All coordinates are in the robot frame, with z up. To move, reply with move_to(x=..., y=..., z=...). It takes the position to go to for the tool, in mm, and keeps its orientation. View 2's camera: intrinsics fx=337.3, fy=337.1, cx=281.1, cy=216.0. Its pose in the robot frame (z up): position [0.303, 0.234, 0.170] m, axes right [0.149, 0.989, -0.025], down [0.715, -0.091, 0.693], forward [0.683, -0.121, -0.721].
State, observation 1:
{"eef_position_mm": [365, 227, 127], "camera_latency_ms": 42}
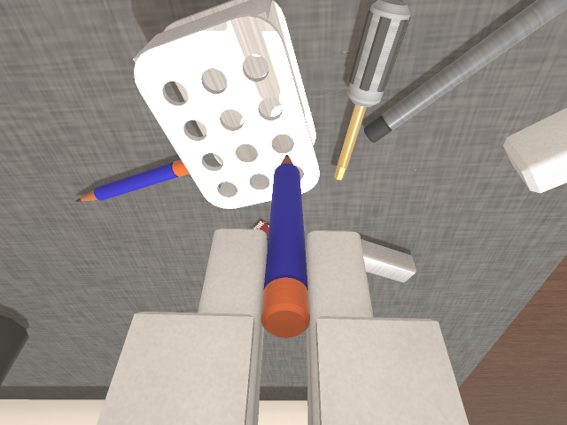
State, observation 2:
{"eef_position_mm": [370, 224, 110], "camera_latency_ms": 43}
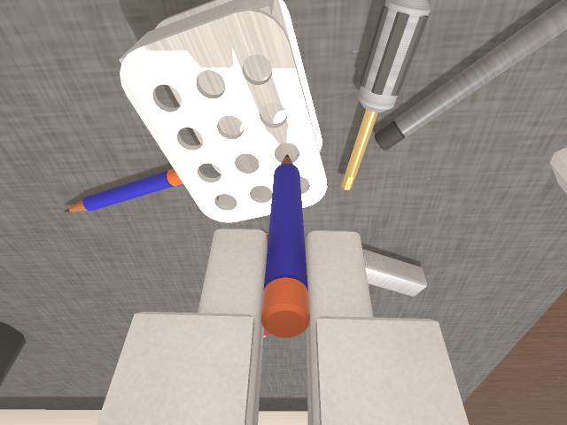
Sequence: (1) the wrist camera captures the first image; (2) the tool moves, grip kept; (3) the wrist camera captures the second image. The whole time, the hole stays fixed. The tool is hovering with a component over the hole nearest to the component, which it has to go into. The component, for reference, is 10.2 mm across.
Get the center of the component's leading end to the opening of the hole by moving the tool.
move_to(x=370, y=224, z=109)
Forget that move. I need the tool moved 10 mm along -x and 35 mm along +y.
move_to(x=360, y=259, z=110)
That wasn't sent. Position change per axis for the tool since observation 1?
[5, -3, -17]
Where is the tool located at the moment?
[370, 224, 110]
